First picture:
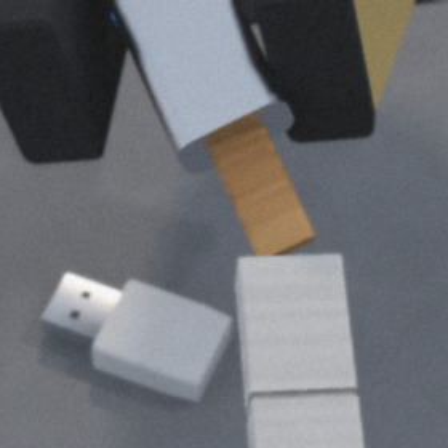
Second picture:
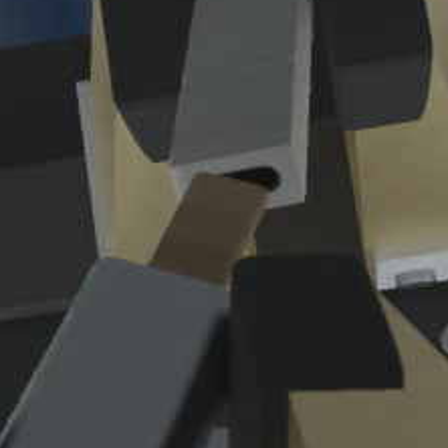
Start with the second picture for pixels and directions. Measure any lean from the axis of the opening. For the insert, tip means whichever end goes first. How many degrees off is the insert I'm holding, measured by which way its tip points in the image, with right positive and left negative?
15.3°

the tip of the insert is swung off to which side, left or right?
right

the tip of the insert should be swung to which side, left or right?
left

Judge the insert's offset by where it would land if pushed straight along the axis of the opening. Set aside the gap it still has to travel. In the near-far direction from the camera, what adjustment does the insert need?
Move it farther from the camera.

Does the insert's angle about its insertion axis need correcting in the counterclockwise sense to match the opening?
Yes.

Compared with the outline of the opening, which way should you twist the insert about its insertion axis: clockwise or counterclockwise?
Twist it counterclockwise.

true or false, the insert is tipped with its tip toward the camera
true

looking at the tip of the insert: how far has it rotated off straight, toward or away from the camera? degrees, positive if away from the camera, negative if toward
-14.4°

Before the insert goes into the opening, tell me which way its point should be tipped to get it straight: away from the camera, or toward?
Away
